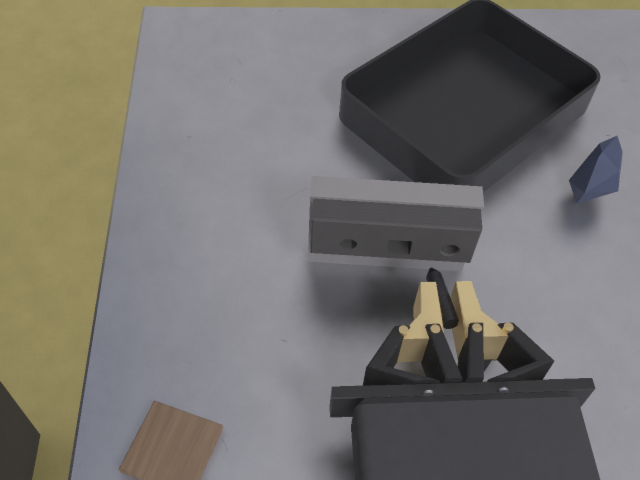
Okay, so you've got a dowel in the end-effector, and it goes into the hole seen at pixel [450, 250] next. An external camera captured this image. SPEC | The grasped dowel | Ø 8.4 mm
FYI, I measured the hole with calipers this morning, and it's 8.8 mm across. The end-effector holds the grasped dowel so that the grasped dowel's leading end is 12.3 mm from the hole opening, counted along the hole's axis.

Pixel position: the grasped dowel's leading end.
(431, 268)
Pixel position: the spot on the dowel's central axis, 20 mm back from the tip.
(442, 299)
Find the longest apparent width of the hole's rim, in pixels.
17 px
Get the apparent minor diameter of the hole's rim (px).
9 px
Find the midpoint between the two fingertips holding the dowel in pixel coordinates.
(441, 294)
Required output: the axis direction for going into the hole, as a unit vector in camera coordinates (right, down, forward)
[0.05, -0.81, 0.58]
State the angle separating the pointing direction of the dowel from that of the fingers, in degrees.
9°
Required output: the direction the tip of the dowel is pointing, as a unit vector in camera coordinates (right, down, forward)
[-0.19, -0.75, 0.63]
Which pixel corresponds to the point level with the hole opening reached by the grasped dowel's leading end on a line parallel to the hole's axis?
(430, 249)
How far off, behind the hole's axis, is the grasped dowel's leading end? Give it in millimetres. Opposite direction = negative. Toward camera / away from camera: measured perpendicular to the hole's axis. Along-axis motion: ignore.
-2.3
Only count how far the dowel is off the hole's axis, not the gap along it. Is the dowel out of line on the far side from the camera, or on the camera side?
On the camera side, 2.3 mm.
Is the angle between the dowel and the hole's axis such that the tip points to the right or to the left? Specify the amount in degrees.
left, 14°
